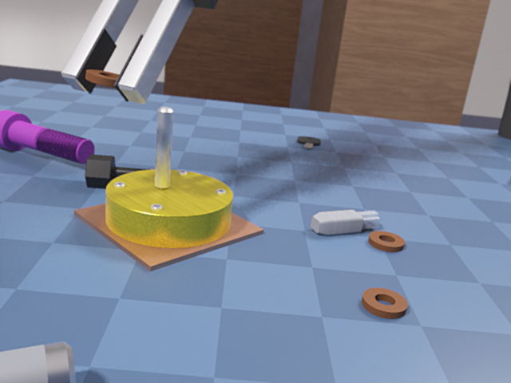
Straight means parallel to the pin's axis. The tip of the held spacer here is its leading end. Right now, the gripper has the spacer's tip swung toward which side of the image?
Left
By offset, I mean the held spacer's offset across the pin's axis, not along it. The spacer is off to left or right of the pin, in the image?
Left
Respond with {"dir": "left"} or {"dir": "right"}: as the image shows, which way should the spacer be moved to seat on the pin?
{"dir": "right"}
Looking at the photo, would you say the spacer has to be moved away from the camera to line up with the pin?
Yes
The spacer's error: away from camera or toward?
Toward the camera.
